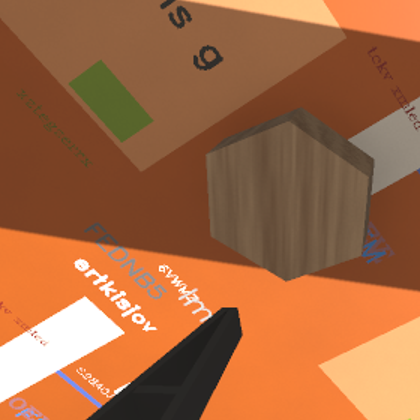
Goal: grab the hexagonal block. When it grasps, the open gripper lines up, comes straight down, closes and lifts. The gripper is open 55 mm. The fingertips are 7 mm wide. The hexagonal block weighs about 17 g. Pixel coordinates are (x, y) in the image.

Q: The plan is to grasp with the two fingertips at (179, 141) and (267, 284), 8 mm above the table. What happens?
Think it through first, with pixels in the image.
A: Way in: clear.
The fingers overlap it by 7 mm from their tips.
They meet a corner or a slope.
That's too steep for friction to hold.
Answer: It slips out as the fingers close.
